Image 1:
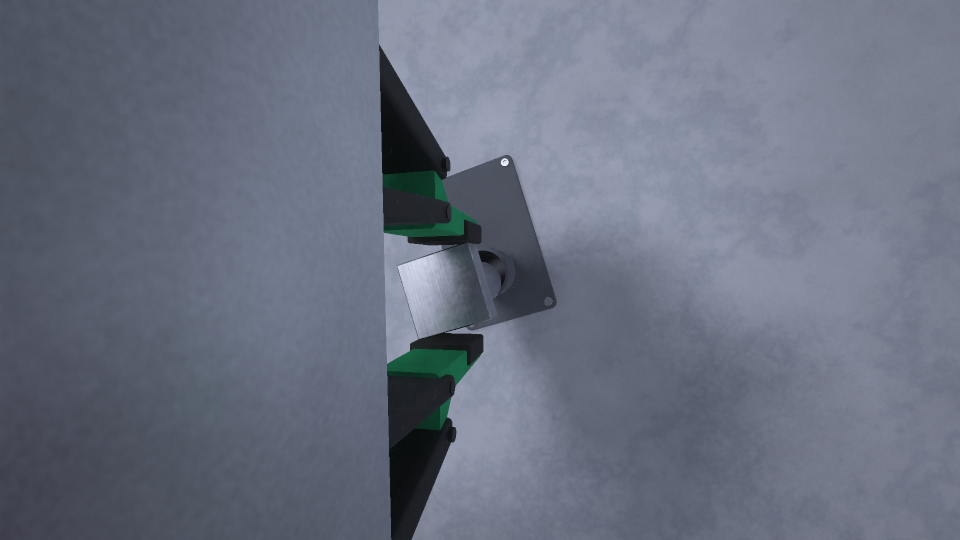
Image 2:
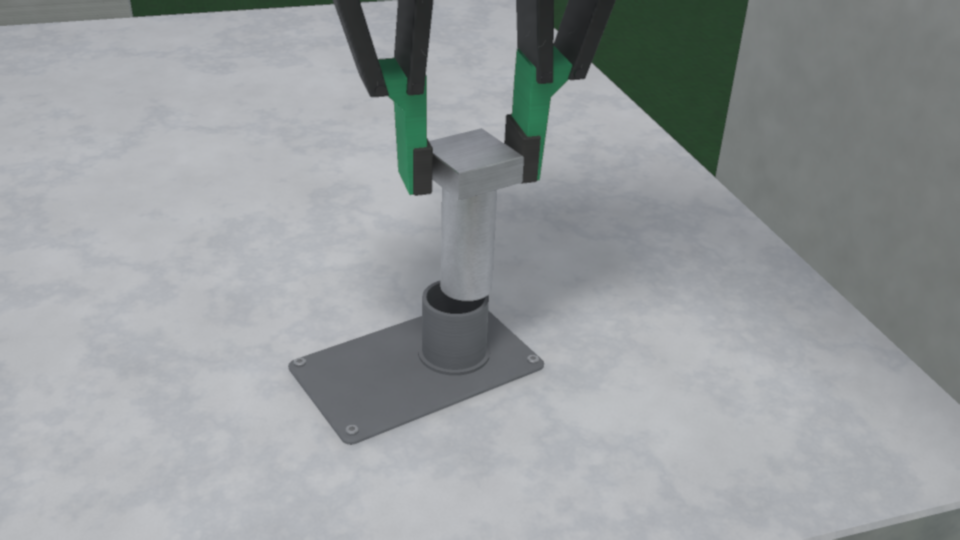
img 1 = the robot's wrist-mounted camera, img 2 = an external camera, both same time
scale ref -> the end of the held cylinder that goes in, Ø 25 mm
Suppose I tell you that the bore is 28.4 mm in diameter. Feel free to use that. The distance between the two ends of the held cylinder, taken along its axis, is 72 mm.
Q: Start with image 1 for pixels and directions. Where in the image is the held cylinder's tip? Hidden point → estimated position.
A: (480, 282)
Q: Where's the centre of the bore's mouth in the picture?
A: (482, 273)
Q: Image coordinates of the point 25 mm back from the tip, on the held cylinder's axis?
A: (470, 284)
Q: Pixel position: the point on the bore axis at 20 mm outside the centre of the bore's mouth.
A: (475, 274)
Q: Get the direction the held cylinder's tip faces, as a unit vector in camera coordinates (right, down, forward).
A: [0.22, -0.02, 0.98]
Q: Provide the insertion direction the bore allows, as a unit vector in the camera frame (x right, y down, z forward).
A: [0.22, -0.02, 0.98]
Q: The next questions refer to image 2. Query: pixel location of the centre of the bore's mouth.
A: (455, 296)
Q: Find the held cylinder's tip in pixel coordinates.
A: (466, 285)
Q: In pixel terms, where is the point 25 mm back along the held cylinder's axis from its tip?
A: (467, 241)
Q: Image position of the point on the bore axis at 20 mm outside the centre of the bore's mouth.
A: (456, 262)
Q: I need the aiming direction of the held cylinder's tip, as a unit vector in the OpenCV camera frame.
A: [-0.03, 0.84, 0.55]
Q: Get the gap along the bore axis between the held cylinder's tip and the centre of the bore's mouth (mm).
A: 6
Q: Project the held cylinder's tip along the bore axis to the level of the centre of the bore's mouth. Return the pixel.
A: (466, 295)
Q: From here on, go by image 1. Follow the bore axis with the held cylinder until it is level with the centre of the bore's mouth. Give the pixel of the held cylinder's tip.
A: (482, 282)
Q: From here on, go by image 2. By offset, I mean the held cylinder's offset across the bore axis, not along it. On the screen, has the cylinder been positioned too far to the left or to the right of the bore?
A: It has been positioned too far to the right.
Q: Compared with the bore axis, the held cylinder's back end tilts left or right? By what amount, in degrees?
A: 0°
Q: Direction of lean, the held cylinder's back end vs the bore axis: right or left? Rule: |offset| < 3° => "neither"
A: neither
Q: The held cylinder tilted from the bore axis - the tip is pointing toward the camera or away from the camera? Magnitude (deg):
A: 0°
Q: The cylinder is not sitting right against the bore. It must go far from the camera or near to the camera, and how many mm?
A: Near to the camera, by 1 mm.
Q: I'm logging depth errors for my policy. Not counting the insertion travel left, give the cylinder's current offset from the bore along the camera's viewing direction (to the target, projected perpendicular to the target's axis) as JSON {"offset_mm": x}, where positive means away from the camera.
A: {"offset_mm": 1}
